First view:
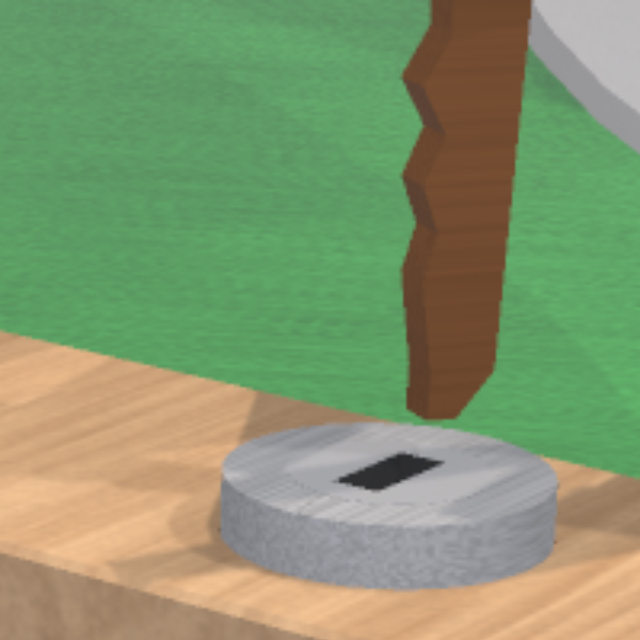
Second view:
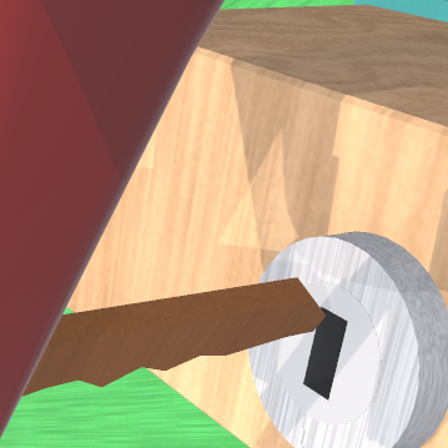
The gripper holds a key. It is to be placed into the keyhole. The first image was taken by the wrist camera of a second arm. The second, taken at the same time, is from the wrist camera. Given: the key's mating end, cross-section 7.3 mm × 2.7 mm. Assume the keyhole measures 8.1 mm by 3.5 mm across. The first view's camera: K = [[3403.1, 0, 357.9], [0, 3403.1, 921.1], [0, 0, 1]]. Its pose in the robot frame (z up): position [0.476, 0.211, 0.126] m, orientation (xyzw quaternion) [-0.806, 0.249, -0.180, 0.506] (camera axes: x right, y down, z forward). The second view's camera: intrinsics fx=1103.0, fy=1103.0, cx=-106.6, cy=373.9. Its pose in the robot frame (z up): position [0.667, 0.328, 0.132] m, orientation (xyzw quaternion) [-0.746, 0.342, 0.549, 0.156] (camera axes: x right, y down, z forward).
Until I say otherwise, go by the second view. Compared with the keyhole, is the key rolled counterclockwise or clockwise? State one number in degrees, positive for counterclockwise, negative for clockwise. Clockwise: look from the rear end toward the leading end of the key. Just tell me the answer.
-26

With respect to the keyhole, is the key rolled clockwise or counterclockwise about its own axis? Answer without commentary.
Clockwise

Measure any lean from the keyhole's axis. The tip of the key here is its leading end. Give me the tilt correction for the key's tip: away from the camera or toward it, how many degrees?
Toward the camera, 3°

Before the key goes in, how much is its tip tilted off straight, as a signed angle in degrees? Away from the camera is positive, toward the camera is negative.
+3°

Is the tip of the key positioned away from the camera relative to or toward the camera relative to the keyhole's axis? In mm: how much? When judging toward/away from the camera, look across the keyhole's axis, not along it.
2.3 mm toward

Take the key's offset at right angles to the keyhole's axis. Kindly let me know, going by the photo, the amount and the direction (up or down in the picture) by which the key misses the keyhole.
Up, 3.9 mm

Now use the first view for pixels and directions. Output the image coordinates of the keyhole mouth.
(389, 472)

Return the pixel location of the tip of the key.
(430, 413)

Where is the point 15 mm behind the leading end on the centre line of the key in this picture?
(452, 183)

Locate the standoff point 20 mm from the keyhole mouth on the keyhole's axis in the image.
(403, 159)

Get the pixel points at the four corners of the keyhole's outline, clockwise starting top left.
(331, 481), (401, 452), (446, 463), (377, 492)

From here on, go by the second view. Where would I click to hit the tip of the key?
(311, 312)

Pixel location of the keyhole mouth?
(325, 353)

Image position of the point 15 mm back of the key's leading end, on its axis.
(175, 336)

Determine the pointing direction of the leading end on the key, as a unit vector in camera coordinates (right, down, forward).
[0.91, -0.16, 0.39]

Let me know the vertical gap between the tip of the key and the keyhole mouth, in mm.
2.8

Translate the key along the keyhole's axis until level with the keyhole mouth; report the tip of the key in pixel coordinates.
(336, 308)

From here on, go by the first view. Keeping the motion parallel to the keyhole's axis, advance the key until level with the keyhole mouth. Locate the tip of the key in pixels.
(428, 455)
